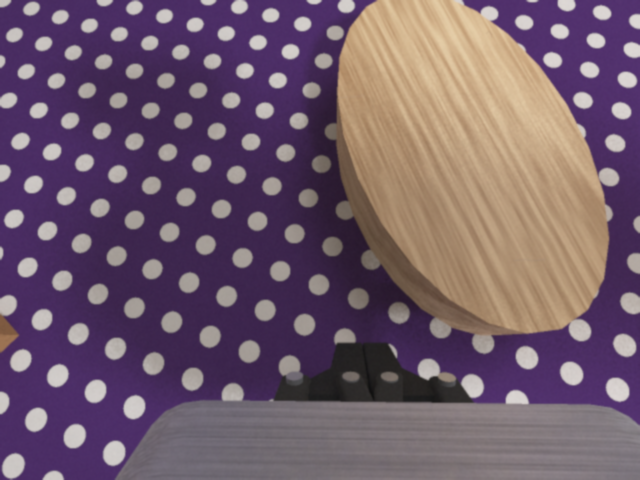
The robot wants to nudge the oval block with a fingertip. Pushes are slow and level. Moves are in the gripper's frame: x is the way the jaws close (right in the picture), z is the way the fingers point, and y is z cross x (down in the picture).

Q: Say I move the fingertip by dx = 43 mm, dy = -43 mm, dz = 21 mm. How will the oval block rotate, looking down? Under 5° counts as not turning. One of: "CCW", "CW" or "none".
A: CCW

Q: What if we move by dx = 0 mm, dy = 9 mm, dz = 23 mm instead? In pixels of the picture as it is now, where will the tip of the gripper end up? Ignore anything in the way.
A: (357, 353)

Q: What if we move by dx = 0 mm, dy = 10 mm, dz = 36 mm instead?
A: (355, 342)

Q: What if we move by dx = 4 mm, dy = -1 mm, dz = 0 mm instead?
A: (373, 361)

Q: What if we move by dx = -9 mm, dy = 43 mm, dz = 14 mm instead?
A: (334, 446)

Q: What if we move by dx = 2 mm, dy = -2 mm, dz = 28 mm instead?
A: (361, 324)
